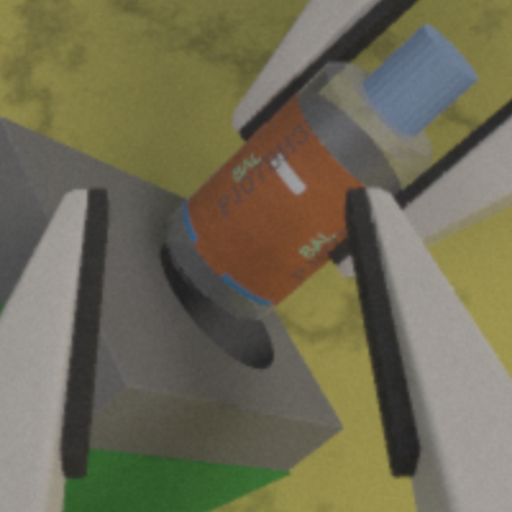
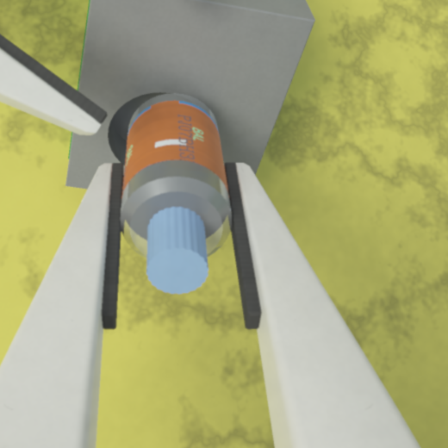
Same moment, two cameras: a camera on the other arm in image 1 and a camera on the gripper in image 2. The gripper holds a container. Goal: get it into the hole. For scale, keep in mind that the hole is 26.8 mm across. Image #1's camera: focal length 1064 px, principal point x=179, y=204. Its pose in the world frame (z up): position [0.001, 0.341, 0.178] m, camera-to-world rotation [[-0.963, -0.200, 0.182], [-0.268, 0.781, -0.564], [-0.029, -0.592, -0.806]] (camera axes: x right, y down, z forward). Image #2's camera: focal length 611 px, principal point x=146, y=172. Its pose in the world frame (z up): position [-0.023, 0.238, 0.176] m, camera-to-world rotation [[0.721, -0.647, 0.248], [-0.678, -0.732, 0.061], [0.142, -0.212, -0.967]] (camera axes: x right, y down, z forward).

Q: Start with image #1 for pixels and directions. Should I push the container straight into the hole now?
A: No. Swing the container's rear end 6 degrees further from the camera, pivoting on its leading end. Move the container 4.7 mm toward the bottom of the picture and 3.4 mm further from the camera. Then push it straight in.
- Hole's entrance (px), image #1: x=218, y=303
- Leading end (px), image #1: x=210, y=272
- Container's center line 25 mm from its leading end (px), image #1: x=319, y=172
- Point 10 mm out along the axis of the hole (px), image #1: x=261, y=265
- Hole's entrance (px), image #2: x=159, y=136
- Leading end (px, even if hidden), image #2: x=172, y=129
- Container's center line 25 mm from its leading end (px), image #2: x=174, y=187
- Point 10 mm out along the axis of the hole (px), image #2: x=159, y=160
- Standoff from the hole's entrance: 3.7 mm
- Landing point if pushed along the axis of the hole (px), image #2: x=172, y=121
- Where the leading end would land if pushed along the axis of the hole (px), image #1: x=194, y=286
